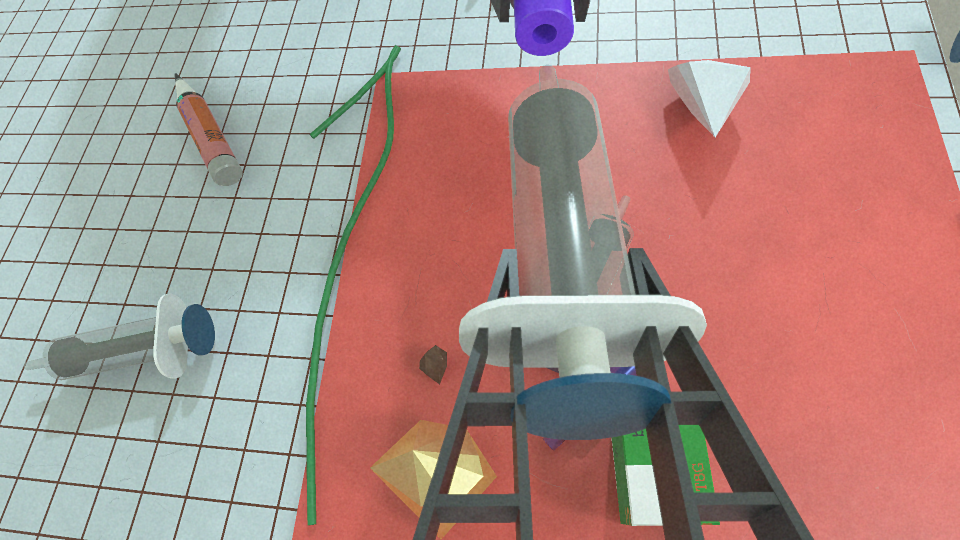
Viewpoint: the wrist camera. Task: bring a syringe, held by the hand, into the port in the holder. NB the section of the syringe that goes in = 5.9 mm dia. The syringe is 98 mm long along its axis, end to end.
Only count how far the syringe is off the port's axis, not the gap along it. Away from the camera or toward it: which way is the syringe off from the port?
away
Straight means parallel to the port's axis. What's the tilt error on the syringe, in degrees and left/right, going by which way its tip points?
2° left
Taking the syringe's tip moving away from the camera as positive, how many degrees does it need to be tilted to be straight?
-10°
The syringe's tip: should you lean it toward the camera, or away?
toward
